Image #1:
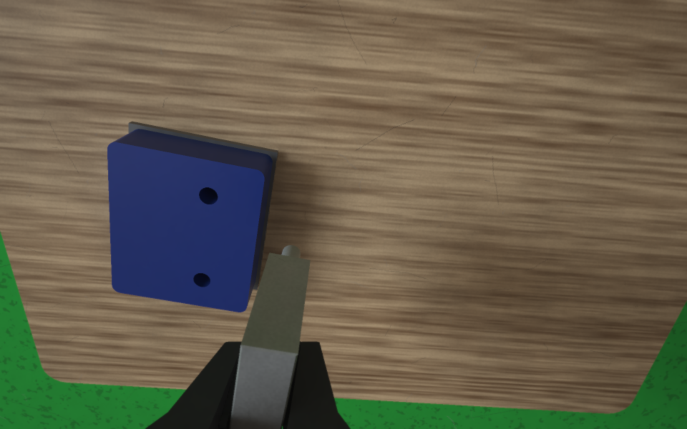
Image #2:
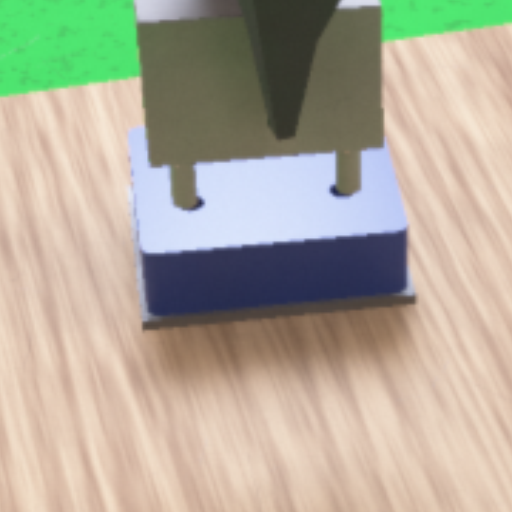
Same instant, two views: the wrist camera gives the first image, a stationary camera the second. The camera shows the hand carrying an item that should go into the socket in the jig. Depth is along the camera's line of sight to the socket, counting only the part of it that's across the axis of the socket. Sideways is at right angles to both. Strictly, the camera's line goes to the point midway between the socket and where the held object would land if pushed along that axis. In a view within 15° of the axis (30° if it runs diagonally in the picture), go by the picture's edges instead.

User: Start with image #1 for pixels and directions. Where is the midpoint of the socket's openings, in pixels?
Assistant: [205, 240]
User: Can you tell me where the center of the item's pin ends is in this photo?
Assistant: [283, 298]
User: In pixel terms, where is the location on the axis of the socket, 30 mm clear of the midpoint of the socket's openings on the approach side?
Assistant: [178, 283]
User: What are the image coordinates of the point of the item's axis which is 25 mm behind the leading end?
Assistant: [272, 349]
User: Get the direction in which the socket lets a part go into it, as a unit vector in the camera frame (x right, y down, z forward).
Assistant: [0.00, -0.43, 0.90]
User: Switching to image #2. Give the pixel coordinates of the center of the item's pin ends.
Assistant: [267, 196]
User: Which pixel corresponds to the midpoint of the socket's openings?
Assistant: [267, 196]
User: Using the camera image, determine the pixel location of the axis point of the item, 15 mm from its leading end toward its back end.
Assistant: [264, 143]
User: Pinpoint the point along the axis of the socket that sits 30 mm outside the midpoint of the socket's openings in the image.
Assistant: [262, 97]
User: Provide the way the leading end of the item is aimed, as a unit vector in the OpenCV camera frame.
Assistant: [-0.05, 0.78, 0.63]
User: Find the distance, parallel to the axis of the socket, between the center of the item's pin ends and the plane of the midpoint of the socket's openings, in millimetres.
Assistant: 25 mm
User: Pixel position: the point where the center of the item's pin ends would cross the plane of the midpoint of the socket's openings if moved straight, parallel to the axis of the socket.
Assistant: [271, 279]
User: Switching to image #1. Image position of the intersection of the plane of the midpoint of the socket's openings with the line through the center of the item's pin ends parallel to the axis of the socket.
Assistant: [291, 261]
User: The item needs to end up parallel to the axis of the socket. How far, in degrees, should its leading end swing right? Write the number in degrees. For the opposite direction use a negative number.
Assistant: 0
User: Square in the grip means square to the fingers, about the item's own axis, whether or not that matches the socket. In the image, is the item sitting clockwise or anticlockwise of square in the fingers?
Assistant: clockwise
